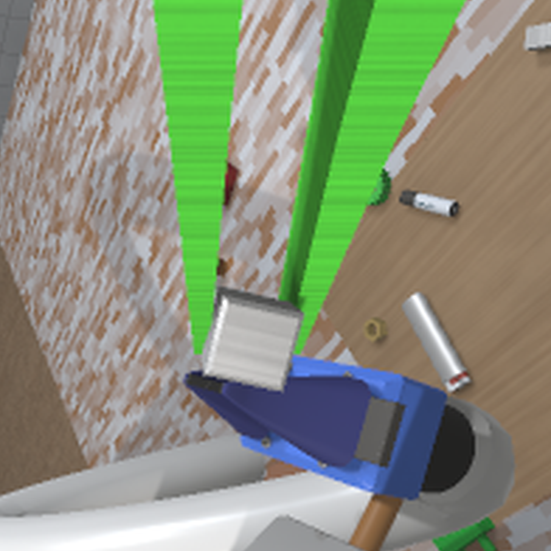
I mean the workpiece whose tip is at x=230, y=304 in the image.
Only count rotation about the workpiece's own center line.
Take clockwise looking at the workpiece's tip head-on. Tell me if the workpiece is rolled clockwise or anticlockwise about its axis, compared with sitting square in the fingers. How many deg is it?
13 degrees anticlockwise
